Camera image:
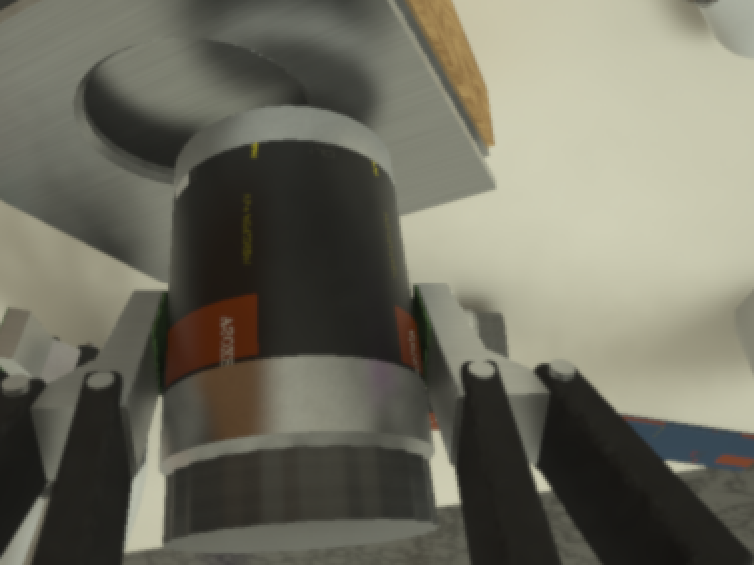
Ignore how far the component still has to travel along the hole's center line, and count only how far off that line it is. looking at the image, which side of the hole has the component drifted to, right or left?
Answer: right

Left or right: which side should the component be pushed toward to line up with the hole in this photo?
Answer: left

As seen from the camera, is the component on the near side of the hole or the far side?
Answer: far

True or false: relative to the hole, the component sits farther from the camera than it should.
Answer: True

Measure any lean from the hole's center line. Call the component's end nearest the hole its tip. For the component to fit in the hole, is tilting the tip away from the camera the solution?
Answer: No
